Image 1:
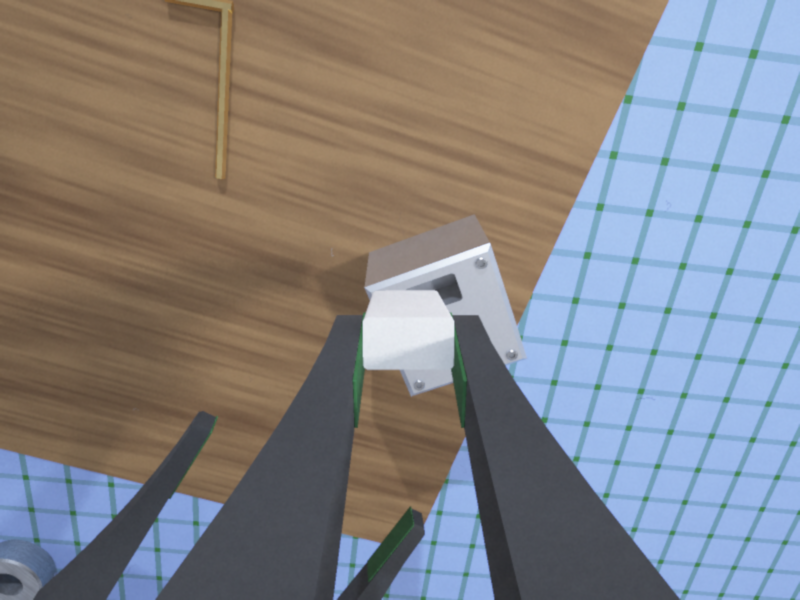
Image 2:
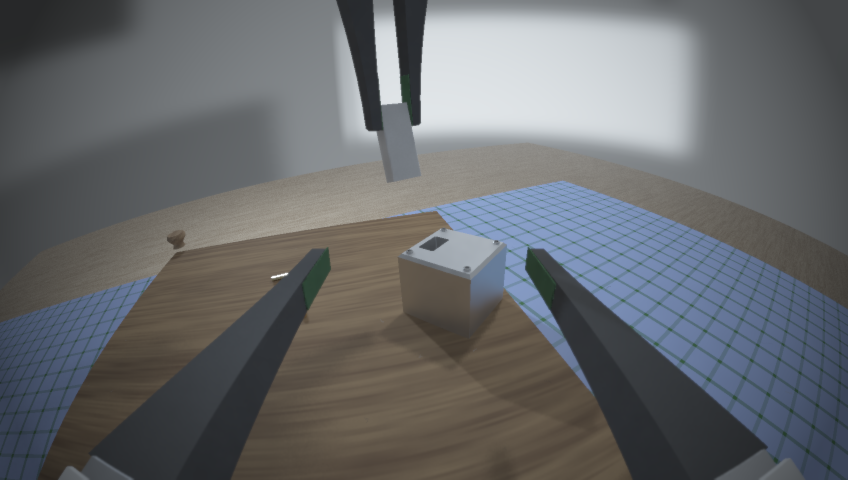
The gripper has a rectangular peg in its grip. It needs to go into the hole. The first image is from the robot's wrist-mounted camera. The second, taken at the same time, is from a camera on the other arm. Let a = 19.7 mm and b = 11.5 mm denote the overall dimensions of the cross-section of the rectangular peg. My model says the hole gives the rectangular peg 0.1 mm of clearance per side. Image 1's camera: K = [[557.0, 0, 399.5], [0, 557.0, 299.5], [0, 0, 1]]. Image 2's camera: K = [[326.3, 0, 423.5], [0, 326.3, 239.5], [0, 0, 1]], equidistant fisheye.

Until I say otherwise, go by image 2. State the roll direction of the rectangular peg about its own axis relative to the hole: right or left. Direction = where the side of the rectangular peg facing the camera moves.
left
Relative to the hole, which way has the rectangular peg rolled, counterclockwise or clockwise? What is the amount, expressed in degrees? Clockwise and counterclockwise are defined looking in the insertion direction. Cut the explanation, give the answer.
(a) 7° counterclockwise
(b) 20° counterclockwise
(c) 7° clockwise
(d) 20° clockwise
d
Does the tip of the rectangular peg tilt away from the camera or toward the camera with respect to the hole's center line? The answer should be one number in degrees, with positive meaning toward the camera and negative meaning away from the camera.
13
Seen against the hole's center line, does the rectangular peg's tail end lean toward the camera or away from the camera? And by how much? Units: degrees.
away, 13°
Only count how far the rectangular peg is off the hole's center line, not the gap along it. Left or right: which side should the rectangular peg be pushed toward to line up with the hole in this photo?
right
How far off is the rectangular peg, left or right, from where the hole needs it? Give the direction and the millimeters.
17 mm left
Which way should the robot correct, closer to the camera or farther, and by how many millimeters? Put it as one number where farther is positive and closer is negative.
-5 mm
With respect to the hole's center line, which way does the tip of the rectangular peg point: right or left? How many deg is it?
right, 8°
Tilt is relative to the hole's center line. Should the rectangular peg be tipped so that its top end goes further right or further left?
right
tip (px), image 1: (405, 309)
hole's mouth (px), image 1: (434, 294)
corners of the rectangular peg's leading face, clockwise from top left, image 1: (372, 290), (438, 290), (438, 328), (372, 328)
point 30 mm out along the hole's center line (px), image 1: (439, 328)
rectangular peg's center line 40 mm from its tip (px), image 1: (407, 336)
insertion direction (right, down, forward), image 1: [-0.01, -0.39, 0.92]
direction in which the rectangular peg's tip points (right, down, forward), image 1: [0.00, -0.14, 0.99]
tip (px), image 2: (404, 179)
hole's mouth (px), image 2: (434, 243)
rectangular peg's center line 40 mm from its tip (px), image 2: (391, 117)
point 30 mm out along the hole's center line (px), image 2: (432, 200)
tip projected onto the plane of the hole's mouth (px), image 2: (408, 241)
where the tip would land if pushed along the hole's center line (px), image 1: (403, 262)
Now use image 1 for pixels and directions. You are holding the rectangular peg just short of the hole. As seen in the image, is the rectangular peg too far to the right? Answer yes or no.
No
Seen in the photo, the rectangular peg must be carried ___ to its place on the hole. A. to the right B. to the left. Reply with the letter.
A
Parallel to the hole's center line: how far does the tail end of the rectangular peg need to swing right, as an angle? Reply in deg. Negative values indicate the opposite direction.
-2
